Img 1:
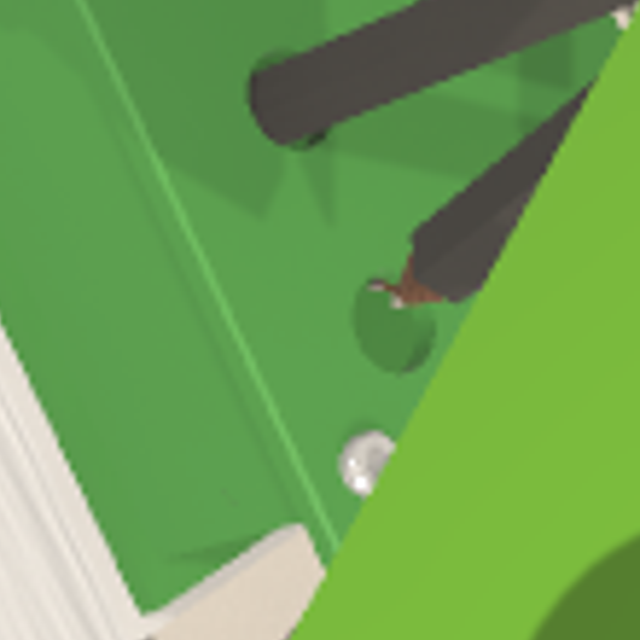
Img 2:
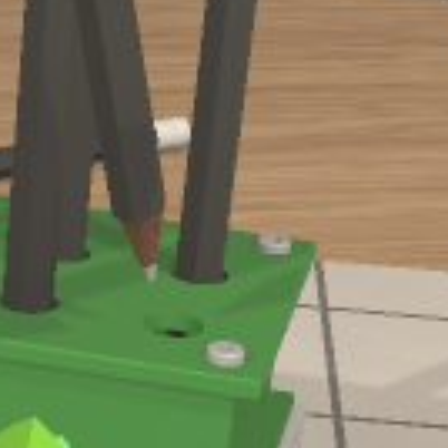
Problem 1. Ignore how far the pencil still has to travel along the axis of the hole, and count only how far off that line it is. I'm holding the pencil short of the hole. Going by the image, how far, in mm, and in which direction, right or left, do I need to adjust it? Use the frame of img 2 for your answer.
3 mm, right

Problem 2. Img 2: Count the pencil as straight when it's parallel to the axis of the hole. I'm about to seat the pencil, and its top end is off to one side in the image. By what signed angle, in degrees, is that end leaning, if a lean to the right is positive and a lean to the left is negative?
-14°

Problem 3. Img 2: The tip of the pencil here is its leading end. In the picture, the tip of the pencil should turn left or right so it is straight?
left

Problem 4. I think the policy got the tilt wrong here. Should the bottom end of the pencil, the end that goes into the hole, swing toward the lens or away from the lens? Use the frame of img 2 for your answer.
toward

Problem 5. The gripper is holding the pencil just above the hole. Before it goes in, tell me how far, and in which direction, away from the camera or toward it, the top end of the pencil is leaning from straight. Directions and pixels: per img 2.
9 degrees, toward the camera

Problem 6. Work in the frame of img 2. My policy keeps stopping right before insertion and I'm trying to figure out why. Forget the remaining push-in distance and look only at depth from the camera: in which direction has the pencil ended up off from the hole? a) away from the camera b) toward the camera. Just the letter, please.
b
